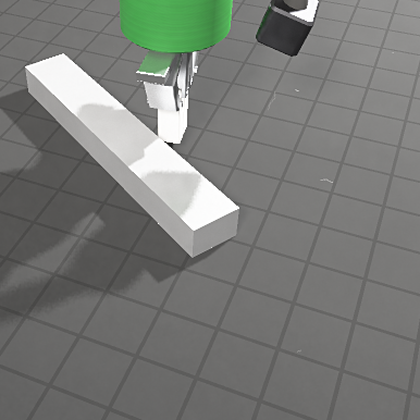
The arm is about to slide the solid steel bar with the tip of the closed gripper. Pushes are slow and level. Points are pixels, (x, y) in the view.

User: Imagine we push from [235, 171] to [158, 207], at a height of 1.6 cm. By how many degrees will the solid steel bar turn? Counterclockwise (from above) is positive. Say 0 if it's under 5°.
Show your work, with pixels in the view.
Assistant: In the view, it goes mostly left.
The center of mass is at [118, 141]. Projected to the push's height, it's at [118, 135].
The push's line passes below the center of mass.
Pushing left, below the center of mass, turns it clockwise.
Answer: -21
